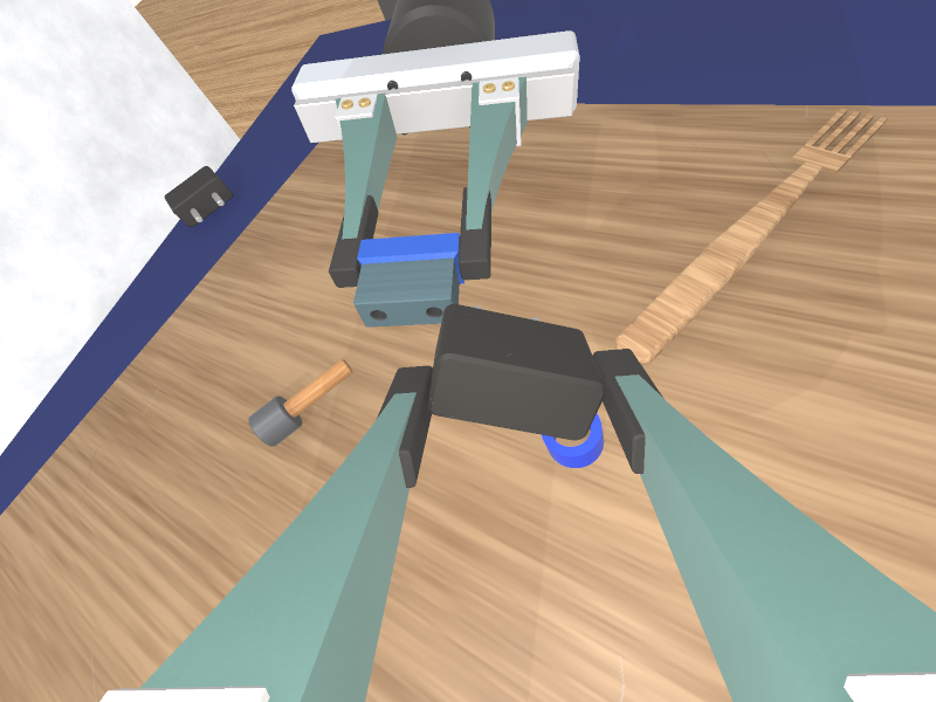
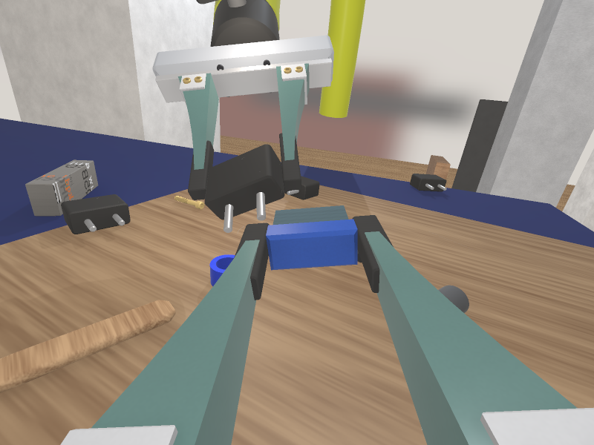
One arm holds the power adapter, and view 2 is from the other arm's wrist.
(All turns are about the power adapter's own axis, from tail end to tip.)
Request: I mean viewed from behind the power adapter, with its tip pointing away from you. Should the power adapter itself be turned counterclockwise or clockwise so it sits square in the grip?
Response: Counterclockwise
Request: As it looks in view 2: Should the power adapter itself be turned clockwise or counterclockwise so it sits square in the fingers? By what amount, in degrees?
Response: 19° clockwise
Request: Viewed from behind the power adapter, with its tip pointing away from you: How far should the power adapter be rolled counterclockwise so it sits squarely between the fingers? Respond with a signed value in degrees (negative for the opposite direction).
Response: 19
